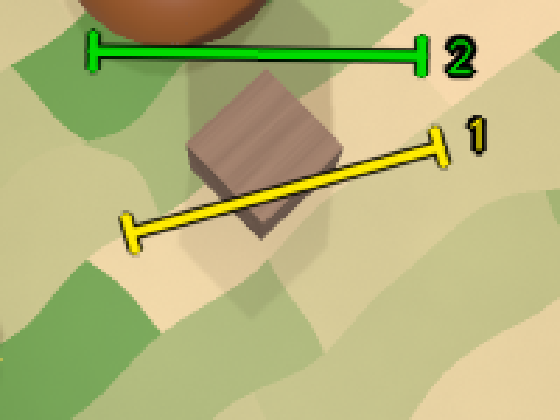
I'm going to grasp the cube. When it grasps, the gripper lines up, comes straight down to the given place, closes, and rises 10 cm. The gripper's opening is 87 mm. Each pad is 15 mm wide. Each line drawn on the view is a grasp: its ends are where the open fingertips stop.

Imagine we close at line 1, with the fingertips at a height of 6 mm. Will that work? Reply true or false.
true
